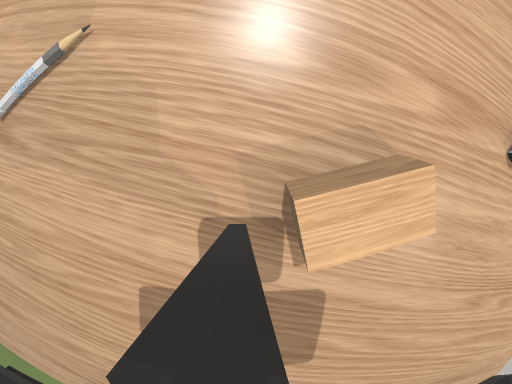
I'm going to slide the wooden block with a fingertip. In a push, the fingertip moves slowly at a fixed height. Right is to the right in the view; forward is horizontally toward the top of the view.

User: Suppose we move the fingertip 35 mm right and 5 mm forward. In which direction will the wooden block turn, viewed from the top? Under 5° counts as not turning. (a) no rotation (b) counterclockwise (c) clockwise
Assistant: a
